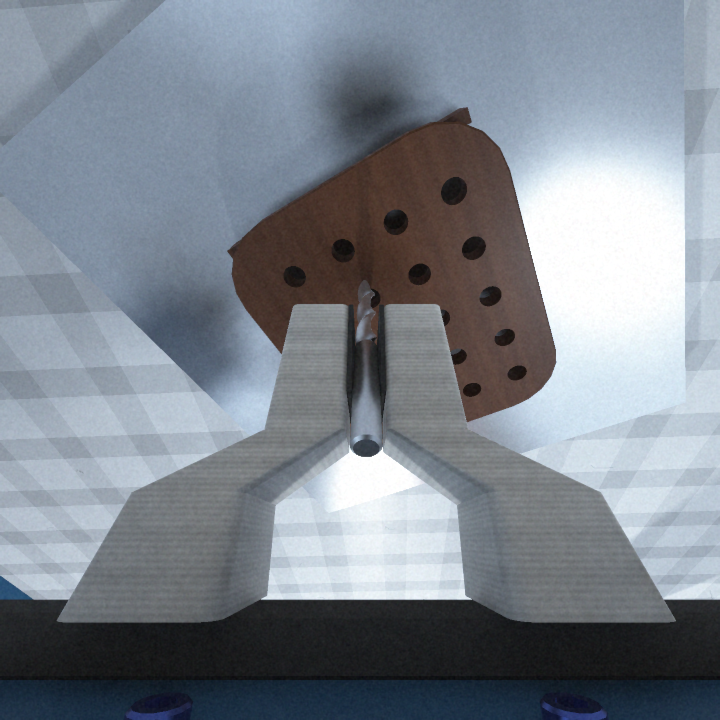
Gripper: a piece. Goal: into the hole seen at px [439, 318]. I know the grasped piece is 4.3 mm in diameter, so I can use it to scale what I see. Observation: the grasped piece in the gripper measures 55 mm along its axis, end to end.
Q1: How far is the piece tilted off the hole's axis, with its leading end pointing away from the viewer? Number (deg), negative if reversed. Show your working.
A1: Leading end at [366, 287]
50 mm back along its center line: [366, 423]
If it were straight, that would be at [365, 427]
The difference has a component of 3.1 px toward the viewer
At about 5.24 px/mm, that's 3.1 / 5.24 = 0.6 mm
Its tail end leans asin(0.6 / 50) = 1° that way, so its leading end points away from the viewer
So: 1
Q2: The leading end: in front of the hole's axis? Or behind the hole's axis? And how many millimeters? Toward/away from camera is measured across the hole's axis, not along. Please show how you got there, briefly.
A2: Leading end at [366, 287], hole at [439, 318]
Gap along the axis ≈ 0.2 mm
Pushed straight in, it lands at [366, 287]
Its miss has a component of 47.0 px toward the viewer
Scale that way ≈ 3.38 px/mm
Offset = 47.0 / 3.38 = 13.9 mm
So: 13.9 mm in front
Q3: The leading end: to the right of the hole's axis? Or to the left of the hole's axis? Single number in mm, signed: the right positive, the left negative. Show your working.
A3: Leading end at [366, 287], hole at [439, 318]
Gap along the axis ≈ 0.2 mm
Pushed straight in, it lands at [366, 287]
Its miss has a component of 65.4 px to the left
Scale that way ≈ 3.76 px/mm
Offset = 65.4 / 3.76 = 17.4 mm
So: -17.4
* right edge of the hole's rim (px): [450, 316]
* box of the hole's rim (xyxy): [429, 309, 450, 327]
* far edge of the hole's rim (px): [441, 327]
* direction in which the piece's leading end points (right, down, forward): [0.00, -0.56, 0.83]
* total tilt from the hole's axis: 1 degree
